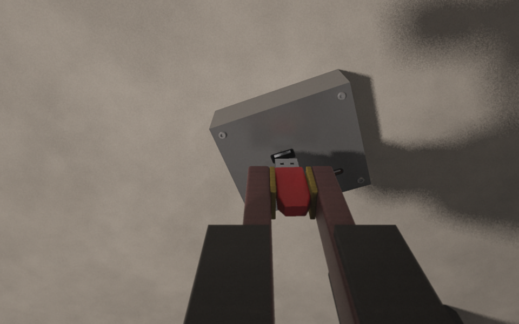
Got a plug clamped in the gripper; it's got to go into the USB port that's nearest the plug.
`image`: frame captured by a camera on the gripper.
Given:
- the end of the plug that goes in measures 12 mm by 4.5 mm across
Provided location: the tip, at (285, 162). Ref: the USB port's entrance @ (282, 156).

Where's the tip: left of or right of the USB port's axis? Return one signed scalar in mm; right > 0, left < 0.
1.1

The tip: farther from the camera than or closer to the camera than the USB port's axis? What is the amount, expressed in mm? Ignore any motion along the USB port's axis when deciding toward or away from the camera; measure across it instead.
0.8 mm closer

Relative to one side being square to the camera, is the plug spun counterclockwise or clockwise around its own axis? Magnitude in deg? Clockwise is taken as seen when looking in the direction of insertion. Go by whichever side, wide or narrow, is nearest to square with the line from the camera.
11.9° clockwise

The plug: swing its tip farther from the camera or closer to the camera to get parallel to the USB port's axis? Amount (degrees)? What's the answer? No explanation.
0.1° closer

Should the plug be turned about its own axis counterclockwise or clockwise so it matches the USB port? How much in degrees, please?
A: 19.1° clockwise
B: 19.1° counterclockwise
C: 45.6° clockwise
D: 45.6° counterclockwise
B

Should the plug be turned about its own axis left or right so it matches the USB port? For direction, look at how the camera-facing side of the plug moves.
Left
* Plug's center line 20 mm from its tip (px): (289, 182)
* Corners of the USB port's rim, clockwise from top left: (271, 155), (292, 149), (294, 156), (273, 162)
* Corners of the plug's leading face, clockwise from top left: (274, 158), (297, 158), (296, 165), (274, 165)
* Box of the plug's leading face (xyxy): [274, 158, 297, 165]
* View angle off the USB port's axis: 29.2°
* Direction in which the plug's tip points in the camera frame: [-0.04, -0.49, 0.87]
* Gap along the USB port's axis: 8.3 mm
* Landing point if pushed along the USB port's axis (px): (284, 154)
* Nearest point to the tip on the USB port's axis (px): (284, 163)
